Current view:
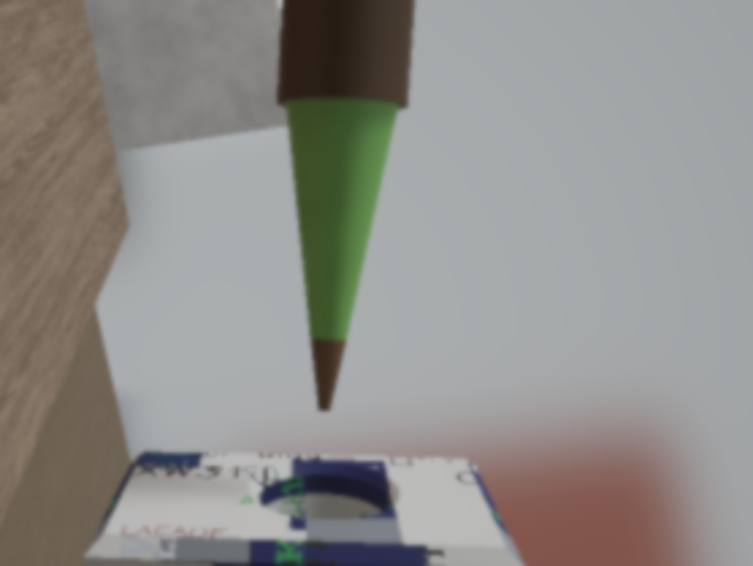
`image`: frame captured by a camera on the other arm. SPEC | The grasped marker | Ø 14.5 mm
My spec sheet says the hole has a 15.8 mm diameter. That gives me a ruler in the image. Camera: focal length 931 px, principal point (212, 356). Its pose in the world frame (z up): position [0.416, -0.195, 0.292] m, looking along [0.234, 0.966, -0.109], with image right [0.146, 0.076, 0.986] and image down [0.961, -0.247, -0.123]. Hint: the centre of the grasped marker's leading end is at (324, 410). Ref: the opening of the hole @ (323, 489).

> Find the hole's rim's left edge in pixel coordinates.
(258, 486)
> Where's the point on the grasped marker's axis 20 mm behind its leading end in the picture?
(334, 237)
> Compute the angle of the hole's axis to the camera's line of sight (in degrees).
68
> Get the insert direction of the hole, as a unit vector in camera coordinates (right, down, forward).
[0.01, 0.97, 0.25]
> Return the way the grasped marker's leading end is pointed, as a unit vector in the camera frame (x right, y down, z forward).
[-0.04, 0.99, 0.15]
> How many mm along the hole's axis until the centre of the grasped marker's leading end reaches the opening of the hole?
10 mm
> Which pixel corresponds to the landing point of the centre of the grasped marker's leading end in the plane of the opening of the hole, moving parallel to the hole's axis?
(322, 494)
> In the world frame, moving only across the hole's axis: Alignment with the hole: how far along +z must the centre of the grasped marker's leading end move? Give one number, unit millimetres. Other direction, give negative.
0
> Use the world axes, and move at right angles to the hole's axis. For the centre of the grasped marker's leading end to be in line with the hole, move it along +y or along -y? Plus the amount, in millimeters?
2 mm +y
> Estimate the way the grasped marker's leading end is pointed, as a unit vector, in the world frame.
[0.98, -0.10, -0.18]
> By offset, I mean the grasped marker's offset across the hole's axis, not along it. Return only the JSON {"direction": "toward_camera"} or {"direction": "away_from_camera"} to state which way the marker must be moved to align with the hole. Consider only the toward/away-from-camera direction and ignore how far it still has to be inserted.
{"direction": "away_from_camera"}
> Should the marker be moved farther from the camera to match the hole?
Yes
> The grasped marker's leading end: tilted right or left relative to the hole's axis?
Left
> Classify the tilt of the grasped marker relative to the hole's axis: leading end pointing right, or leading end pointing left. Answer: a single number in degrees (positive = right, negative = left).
-2
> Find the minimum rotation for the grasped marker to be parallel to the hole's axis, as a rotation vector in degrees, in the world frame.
[1, -2, 6]
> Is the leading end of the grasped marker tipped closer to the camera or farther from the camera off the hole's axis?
Closer
